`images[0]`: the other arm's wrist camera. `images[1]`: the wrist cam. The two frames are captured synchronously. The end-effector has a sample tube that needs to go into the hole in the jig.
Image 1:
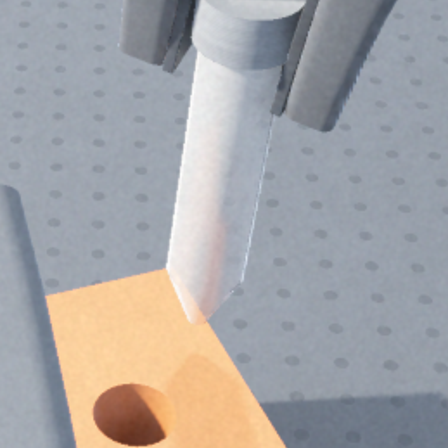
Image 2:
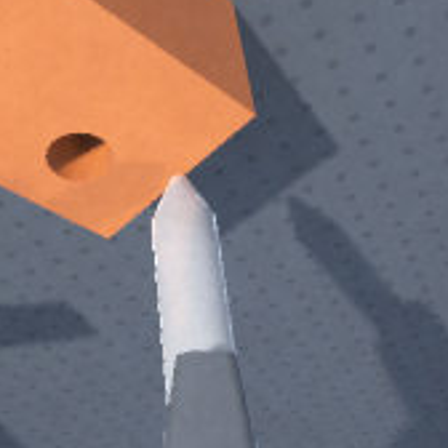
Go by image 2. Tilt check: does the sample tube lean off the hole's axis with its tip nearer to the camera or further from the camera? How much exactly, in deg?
1° nearer

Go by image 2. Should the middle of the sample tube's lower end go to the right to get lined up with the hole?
no

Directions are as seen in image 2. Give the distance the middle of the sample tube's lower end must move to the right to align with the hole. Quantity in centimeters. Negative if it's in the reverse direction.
-1.61

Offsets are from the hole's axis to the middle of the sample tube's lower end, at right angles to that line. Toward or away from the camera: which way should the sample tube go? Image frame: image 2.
Toward the camera

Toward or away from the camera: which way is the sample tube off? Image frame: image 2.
Away from the camera

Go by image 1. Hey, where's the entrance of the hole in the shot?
(134, 414)

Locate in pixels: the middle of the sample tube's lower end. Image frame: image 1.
(197, 318)

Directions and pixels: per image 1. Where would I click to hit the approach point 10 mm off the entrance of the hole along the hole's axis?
(140, 362)

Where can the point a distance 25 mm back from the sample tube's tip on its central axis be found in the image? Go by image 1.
(220, 178)

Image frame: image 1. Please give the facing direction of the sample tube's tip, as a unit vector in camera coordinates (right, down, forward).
[-0.01, 0.74, 0.68]

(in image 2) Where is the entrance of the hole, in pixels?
(80, 157)

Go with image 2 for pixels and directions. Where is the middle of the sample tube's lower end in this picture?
(178, 180)

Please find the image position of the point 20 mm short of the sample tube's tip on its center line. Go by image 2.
(190, 276)

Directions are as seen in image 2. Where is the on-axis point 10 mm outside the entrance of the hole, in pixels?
(80, 202)

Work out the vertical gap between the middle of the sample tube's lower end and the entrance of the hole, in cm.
0.49

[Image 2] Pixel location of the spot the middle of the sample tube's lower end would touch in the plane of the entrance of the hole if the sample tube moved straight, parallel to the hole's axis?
(176, 159)

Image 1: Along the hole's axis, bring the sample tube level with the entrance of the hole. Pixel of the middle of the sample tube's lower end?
(193, 343)
